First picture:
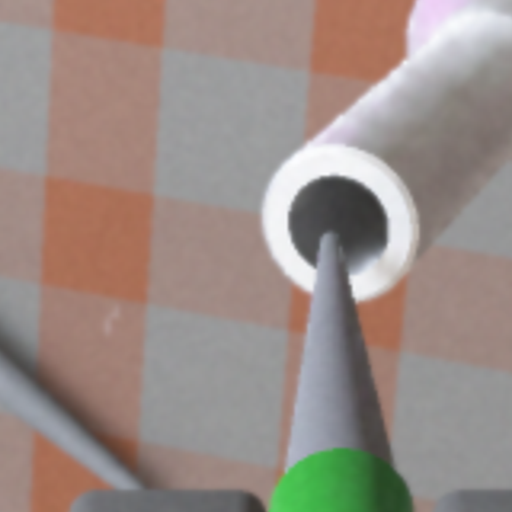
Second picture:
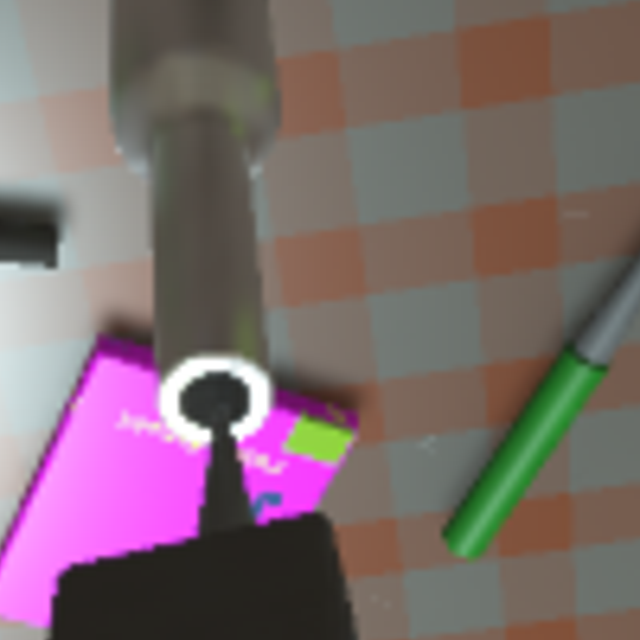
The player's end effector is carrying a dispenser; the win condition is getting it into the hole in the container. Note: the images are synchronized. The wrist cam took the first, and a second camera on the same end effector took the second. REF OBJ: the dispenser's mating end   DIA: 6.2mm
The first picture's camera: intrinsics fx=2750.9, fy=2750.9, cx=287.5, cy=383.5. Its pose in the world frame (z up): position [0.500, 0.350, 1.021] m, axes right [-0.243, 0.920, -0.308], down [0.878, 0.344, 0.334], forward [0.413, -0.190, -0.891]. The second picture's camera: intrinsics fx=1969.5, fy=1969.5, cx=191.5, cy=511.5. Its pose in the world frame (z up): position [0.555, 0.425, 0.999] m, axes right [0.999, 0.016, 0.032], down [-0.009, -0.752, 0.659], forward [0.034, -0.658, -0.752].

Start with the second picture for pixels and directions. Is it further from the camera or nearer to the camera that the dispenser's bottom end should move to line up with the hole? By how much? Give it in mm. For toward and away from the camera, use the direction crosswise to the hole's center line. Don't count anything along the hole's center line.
0 mm
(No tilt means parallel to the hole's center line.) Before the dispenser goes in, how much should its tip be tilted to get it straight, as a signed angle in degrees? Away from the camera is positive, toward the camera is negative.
-18.1°
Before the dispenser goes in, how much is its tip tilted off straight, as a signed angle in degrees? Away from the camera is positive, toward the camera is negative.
+18.1°
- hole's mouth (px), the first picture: (338, 226)
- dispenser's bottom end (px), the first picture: (330, 241)
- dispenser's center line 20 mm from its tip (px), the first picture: (335, 363)
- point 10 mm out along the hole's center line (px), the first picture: (290, 273)
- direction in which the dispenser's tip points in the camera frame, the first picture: [0.00, -0.39, 0.92]
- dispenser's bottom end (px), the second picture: (222, 410)
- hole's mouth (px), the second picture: (214, 401)
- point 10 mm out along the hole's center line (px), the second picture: (219, 473)
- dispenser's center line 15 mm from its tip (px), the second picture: (224, 474)
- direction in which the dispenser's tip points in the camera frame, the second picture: [0.00, -0.39, 0.92]
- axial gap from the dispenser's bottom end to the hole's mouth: 1 mm
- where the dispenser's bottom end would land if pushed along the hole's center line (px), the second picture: (221, 400)
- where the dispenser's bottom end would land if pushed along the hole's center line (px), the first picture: (337, 234)
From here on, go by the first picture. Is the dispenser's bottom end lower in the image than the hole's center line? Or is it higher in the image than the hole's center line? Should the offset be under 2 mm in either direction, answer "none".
none
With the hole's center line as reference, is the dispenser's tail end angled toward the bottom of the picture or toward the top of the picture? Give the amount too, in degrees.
down, 2.6 deg
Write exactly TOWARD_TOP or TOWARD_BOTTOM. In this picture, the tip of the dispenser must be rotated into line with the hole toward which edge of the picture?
TOWARD_BOTTOM
